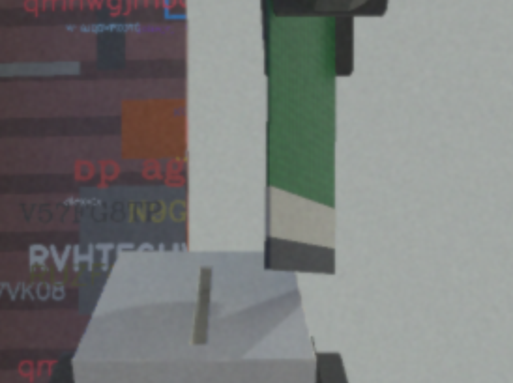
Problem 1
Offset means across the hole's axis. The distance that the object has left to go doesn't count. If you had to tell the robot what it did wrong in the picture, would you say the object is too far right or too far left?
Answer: I'd say it's too far right.
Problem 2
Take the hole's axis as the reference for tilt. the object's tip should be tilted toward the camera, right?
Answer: no
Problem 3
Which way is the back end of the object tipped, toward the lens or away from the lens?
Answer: Away from the lens
